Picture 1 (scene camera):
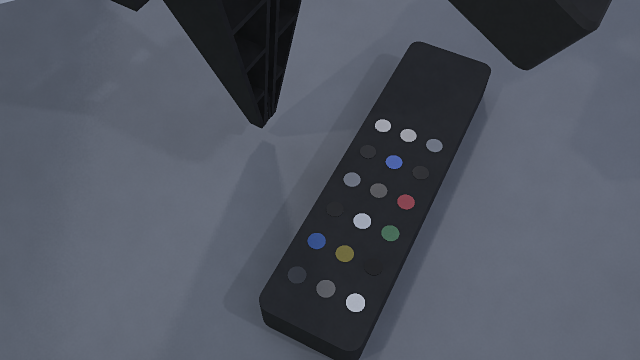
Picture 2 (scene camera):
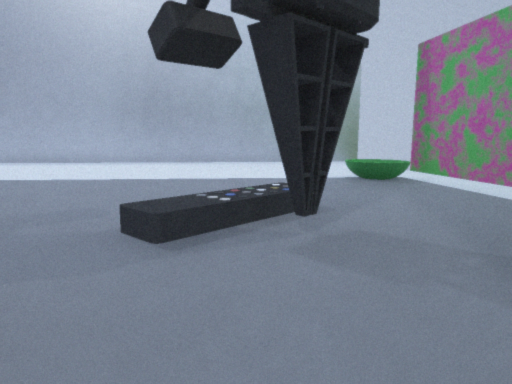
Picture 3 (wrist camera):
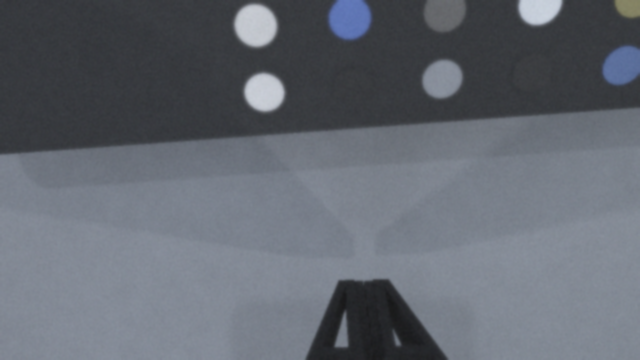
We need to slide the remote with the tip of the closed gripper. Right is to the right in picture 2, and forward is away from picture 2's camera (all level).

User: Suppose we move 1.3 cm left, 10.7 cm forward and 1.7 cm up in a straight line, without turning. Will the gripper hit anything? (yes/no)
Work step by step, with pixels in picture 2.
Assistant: Path of the gripper's tip: (306, 214) to (275, 169)
Height above the table: 1.2 cm to 2.9 cm
Nothing is in the way.
Answer: no
